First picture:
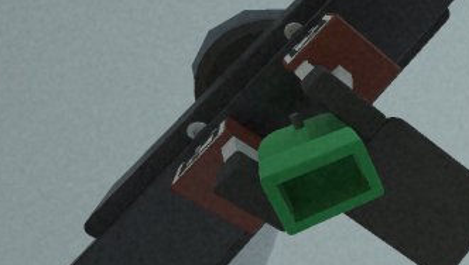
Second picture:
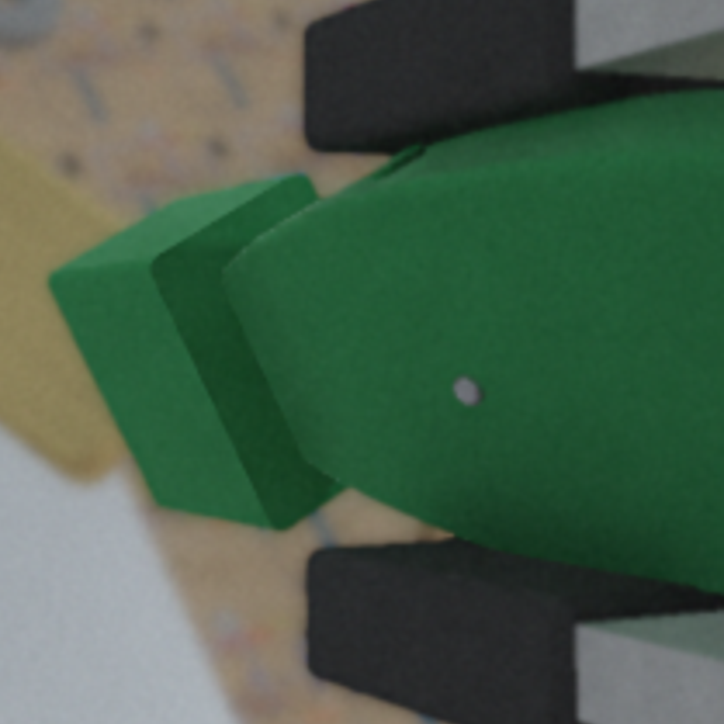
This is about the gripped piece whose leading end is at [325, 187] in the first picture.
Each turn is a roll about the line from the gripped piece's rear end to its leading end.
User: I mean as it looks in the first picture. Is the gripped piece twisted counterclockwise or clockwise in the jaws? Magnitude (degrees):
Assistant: 28° clockwise

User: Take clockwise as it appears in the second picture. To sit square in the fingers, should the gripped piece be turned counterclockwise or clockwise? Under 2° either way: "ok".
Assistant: Clockwise

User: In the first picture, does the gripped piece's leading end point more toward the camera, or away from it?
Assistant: Toward
